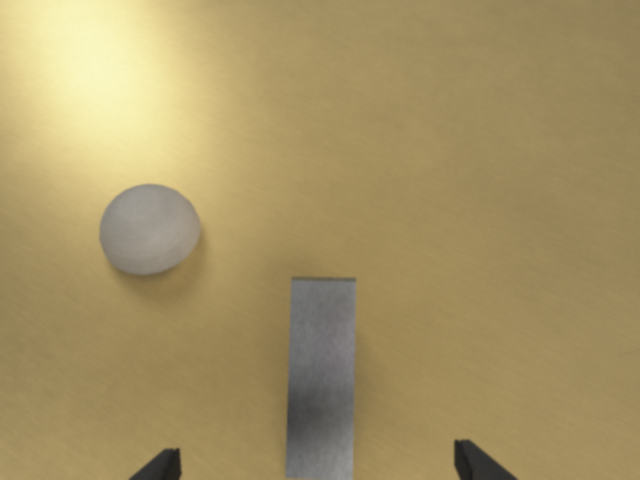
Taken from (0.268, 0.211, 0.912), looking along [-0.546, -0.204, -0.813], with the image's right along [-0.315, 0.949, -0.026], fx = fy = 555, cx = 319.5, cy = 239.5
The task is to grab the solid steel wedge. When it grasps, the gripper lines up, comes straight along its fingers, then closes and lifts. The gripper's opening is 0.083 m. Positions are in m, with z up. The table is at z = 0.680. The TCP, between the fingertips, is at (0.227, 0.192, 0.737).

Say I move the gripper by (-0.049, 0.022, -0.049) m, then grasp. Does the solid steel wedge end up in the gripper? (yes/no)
no

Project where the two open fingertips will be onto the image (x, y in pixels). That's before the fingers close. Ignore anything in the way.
(308, 390) and (507, 384)

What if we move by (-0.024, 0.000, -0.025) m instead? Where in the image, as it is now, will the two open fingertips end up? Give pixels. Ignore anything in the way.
(226, 412) and (454, 405)

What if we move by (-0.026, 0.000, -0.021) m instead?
(227, 405) and (456, 398)

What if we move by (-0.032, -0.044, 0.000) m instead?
(111, 330) and (346, 322)

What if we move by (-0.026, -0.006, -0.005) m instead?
(204, 383) and (448, 375)

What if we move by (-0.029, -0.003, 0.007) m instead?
(208, 363) and (464, 355)

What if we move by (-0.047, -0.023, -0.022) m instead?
(195, 335) and (406, 328)

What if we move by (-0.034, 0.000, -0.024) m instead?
(236, 387) and (459, 380)

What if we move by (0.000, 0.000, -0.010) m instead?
(188, 468) and (448, 460)
